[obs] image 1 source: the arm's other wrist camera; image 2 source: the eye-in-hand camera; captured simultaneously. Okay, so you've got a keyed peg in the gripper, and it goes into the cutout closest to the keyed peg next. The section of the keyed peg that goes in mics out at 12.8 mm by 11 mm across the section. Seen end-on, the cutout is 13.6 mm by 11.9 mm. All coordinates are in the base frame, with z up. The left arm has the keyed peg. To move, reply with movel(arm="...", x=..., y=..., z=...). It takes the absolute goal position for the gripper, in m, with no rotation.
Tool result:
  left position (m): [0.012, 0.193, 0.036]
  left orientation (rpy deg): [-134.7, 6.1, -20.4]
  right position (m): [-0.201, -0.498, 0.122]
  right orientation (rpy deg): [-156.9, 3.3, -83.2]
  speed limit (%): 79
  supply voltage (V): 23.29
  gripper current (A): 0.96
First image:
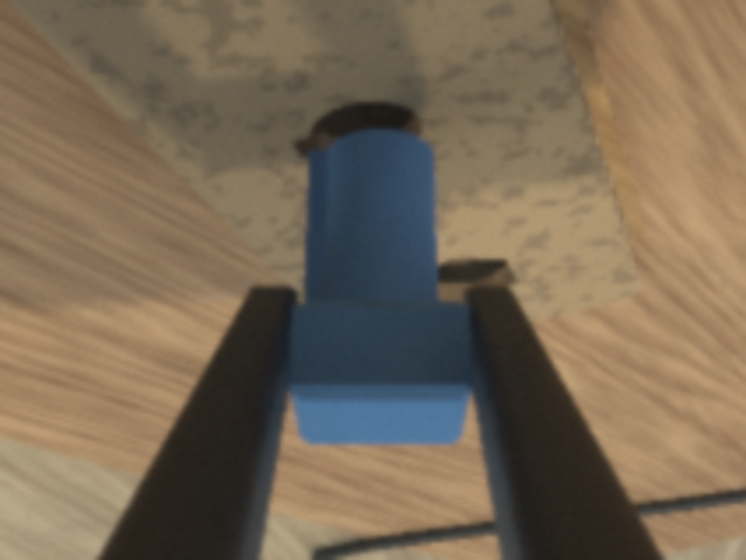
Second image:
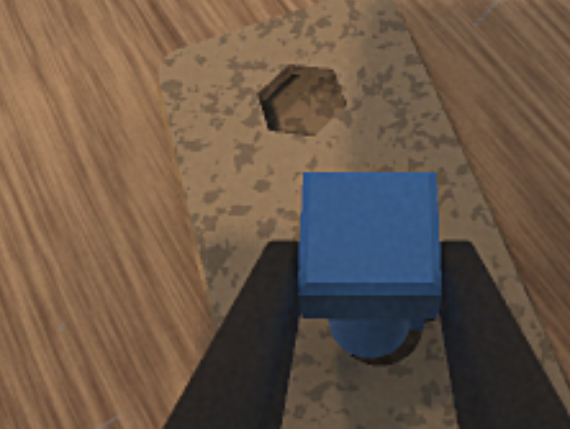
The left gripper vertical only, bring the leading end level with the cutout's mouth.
movel(arm="left", x=0.012, y=0.193, z=0.033)
